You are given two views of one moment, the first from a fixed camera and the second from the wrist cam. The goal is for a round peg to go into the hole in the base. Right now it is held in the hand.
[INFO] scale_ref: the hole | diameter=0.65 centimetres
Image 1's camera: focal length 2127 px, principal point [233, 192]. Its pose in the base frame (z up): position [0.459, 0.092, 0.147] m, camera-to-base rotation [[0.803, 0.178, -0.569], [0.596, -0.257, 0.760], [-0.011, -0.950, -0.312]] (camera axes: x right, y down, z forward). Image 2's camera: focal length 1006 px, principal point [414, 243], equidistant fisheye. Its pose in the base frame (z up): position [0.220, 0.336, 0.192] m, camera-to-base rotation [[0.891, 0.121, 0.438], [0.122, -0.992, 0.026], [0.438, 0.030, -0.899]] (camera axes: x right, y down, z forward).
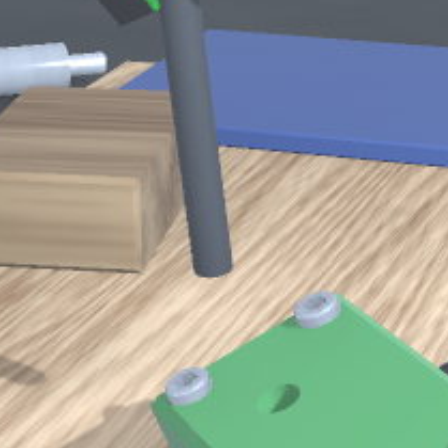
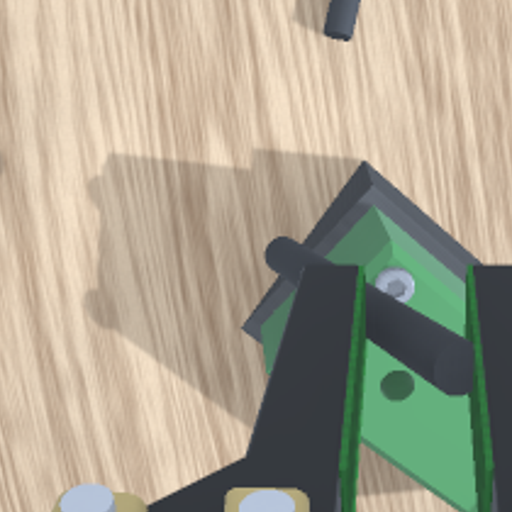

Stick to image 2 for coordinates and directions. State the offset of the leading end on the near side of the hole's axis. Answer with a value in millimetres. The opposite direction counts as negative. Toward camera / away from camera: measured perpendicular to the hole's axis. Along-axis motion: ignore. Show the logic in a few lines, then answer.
Image 2: leading end at [282, 254], hole at [397, 385]
Image 1: leading end at [213, 268], hole at [278, 398]
Let g be the gap along the axis, d the offset away from image 2's camera, and s the offset to the right in image 2
s ≈ -12.5 mm
In image 2 it looks -26.8 mm out along the axis: 0.49 g + 0.87 d + 0.06 s = -26.8
In image 1 it looks 22.3 mm out along the axis: 0.86 g - 0.49 d - 0.17 s = 22.3
Solving: g = 4.8 mm, d = -32.7 mm
Final answer: 32.7
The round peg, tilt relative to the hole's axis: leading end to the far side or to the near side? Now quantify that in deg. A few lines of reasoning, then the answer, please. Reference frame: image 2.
Leading end at [282, 254]
50 mm back along its center line: [399, 330]
If it were straight, that would be at [311, 398]
The difference has a component of 33.2 px to the near side
At about 7.4 px/mm, that's 33.2 / 7.4 = 4.5 mm
Its tail end leans asin(4.5 / 50) = 5° that way, so its leading end points to the far side
Final answer: far side, 5°
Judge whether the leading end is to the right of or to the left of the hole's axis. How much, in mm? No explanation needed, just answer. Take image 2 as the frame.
left, 12.5 mm
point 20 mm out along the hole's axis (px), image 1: [225, 283]
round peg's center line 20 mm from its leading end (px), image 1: [198, 150]
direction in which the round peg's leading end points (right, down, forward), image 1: [0.11, 0.91, 0.41]
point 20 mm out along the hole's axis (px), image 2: [418, 441]
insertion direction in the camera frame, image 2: [-0.19, -0.33, 0.92]
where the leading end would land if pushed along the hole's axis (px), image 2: [280, 244]
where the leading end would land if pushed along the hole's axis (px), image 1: [225, 294]
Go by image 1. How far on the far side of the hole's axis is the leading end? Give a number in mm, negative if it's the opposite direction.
35.1
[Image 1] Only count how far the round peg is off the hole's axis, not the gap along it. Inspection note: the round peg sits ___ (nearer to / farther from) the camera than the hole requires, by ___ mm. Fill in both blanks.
Farther from, 35.1 mm
